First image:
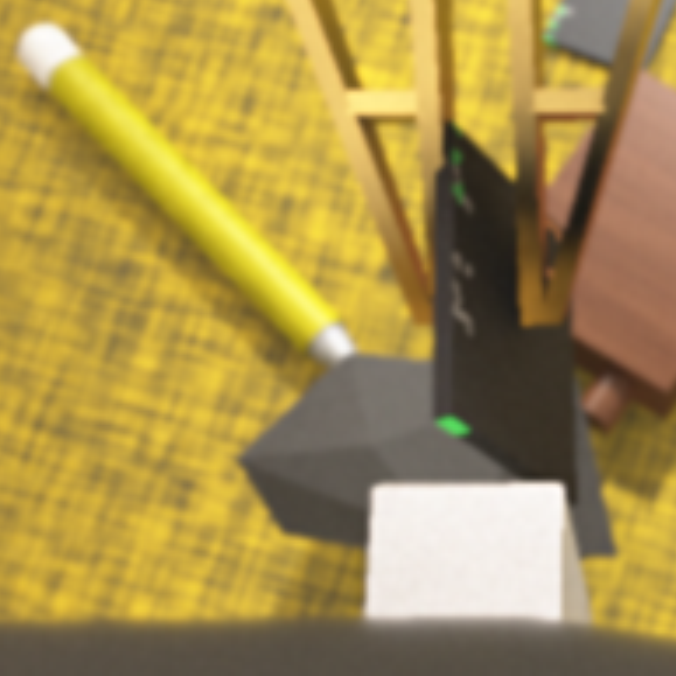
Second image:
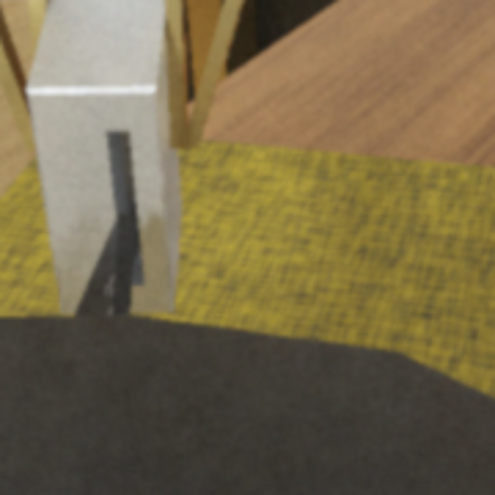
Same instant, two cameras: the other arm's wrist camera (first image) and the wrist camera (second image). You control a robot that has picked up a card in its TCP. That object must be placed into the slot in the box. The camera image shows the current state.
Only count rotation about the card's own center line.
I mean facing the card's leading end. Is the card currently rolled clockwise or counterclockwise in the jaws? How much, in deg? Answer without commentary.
24° counterclockwise
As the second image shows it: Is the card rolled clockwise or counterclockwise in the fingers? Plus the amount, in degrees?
24° clockwise
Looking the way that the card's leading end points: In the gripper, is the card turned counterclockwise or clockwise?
Clockwise
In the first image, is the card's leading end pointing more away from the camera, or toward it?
Toward
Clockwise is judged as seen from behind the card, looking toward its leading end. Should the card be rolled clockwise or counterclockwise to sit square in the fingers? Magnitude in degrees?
24° counterclockwise
